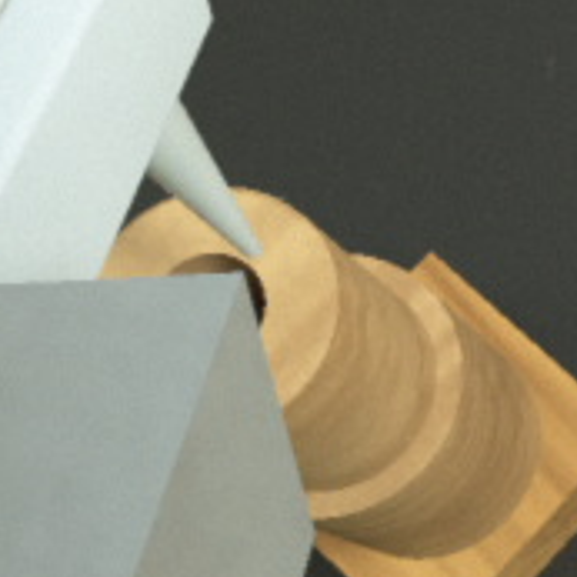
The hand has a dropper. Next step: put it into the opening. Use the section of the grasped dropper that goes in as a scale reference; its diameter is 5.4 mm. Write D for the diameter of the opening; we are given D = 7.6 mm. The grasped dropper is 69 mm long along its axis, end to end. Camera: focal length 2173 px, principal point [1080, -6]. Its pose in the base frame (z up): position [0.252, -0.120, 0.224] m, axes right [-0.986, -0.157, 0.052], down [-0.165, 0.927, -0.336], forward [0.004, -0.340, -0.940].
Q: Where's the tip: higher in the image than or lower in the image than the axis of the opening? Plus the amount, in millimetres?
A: higher, 1.4 mm
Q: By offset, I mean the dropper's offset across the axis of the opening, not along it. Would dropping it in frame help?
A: Yes
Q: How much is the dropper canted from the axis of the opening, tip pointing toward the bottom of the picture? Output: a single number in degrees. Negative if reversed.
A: +8.3
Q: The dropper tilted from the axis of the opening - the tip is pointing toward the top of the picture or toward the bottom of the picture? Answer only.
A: down
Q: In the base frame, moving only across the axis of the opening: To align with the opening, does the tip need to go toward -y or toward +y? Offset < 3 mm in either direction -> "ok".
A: ok
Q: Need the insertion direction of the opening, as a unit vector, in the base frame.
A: [0.00, 0.00, -1.00]
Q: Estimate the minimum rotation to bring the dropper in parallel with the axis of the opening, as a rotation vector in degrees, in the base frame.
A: [-8, -2, 0]
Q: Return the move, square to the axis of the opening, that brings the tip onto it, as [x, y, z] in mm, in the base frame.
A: [5.9, 2.4, 0.0]
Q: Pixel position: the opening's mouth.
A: [207, 309]
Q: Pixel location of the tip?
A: [252, 251]
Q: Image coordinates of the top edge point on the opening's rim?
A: [215, 253]
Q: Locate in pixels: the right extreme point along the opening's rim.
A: [265, 309]
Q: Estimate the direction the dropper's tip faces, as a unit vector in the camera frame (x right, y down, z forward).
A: [-0.03, 0.47, 0.88]
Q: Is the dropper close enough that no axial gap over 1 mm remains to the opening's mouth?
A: no
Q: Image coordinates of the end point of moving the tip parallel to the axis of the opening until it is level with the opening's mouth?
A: [305, 289]
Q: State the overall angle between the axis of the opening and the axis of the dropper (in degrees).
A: 8.4°
